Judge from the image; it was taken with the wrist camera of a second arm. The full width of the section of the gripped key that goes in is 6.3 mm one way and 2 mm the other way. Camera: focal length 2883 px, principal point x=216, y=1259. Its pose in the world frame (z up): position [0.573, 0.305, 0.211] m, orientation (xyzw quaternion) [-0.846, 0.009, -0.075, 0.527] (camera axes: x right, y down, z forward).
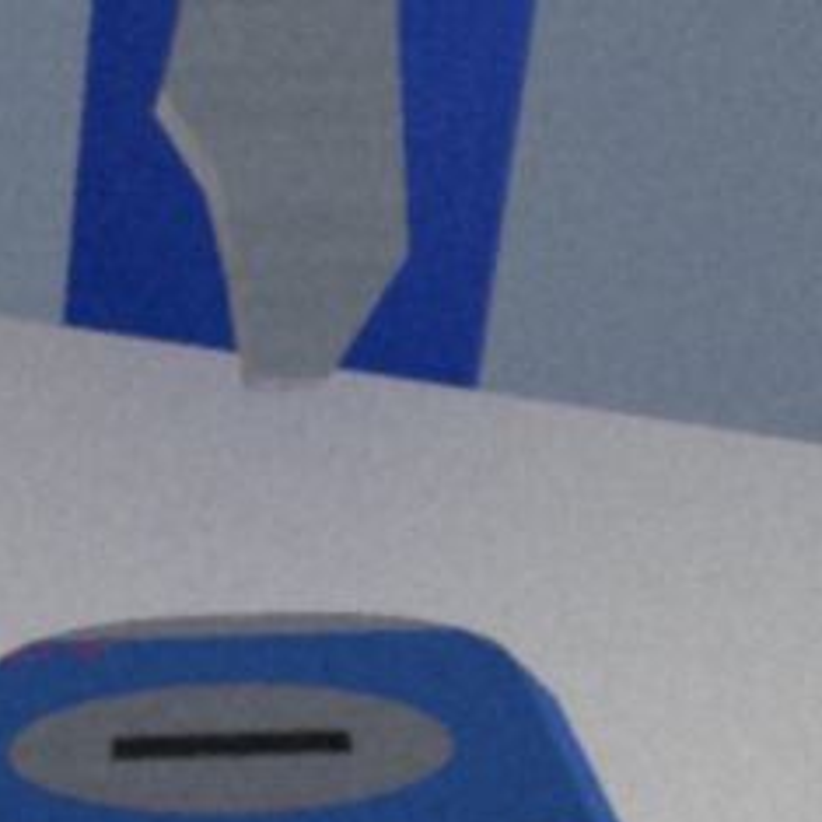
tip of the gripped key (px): x=286, y=385
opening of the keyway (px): x=230, y=746
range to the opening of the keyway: 8.1 cm
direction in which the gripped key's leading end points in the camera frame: [0.06, 0.99, 0.12]
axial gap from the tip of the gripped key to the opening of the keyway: 9.8 mm
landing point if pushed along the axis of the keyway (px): x=290, y=752
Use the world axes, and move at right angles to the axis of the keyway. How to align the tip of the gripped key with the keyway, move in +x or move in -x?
-x
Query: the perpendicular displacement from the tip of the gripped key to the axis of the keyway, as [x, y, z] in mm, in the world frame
[-1.6, 0.9, -0.2]
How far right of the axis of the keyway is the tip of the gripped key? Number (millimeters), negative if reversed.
1.7
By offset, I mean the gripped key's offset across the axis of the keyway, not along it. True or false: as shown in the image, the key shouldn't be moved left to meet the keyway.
False
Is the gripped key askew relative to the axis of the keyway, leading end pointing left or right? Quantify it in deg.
right, 2°
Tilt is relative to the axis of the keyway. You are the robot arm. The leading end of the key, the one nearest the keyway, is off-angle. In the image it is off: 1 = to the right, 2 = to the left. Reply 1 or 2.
1
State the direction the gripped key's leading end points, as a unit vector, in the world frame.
[0.13, -0.34, -0.93]
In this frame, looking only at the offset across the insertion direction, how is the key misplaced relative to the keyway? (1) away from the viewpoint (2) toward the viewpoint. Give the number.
2
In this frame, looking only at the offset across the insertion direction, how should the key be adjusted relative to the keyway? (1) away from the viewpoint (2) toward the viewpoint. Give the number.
1
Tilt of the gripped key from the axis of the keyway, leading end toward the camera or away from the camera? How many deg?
toward, 20°
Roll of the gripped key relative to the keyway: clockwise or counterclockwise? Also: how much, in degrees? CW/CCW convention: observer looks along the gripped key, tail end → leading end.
counterclockwise, 7°
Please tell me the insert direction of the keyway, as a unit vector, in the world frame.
[0.14, 0.00, -0.99]
